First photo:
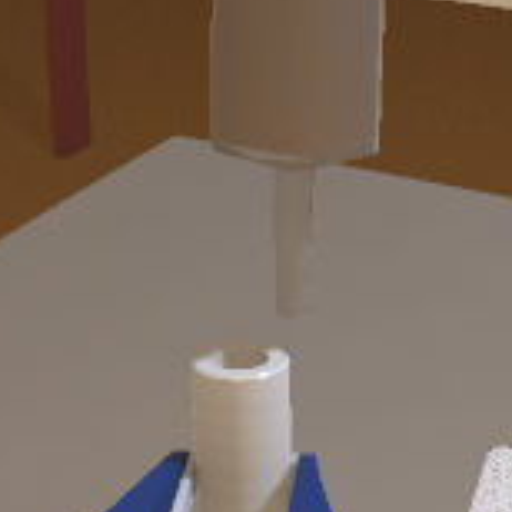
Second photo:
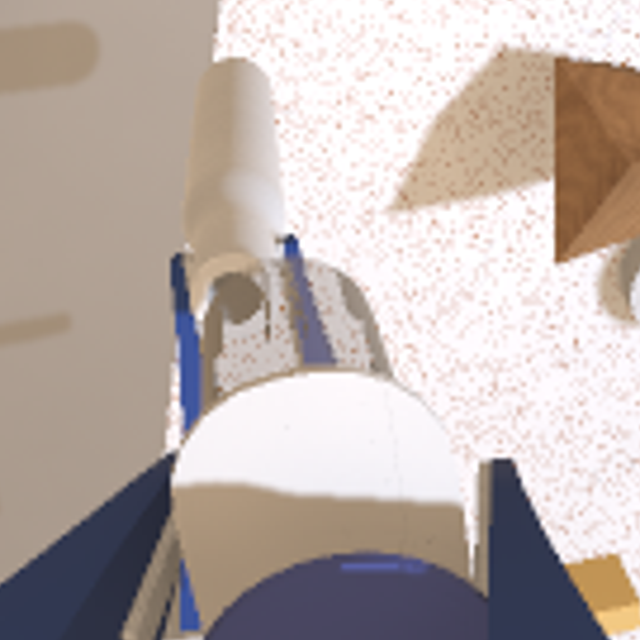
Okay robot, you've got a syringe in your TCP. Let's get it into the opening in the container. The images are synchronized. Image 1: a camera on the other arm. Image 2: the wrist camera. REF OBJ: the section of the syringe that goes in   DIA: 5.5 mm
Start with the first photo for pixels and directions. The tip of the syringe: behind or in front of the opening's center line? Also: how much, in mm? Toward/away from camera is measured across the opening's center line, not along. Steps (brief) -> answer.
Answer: The first photo: tip at (291, 313), opening at (239, 358)
The second photo: tip at (277, 272), opening at (234, 298)
Let g be the gap along the axis, d the offset away from the first photo's camera, and s the offset to the right in the first photo
s ≈ 7.5 mm
In the first photo it looks 6.2 mm out along the axis: 0.93 g + 0.36 d - 0.01 s = 6.2
In the second photo it looks -3.6 mm out along the axis: 0.37 g - 0.89 d - 0.24 s = -3.6
Solving: g = 5.1 mm, d = 4.2 mm
=> 4.2 mm behind
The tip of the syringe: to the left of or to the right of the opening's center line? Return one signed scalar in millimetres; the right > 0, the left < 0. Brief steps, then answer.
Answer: Tip at (291, 313), opening at (239, 358)
Gap along the axis ≈ 5.1 mm
Pushed straight in, it lands at (292, 347)
Its miss has a component of 52.7 px to the right
Scale that way ≈ 7.01 px/mm
Offset = 52.7 / 7.01 = 7.5 mm
=> 7.5
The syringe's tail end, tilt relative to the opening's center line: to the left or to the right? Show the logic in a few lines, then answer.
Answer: Tip at (291, 313)
30 mm back along its center line: (295, 103)
If it were straight, that would be at (289, 103)
The difference has a component of 6.2 px to the right
At about 7.37 px/mm, that's 6.2 / 7.37 = 0.8 mm
Its tail end leans asin(0.8 / 30) = 2° that way, so its tip points to the left
=> Right
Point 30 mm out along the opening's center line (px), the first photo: (233, 145)
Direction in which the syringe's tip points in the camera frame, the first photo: [-0.03, 0.96, 0.29]
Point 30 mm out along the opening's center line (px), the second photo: (236, 385)
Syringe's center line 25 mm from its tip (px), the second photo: (289, 343)
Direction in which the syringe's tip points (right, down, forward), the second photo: [-0.21, -0.32, 0.93]
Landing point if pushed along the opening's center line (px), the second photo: (275, 260)
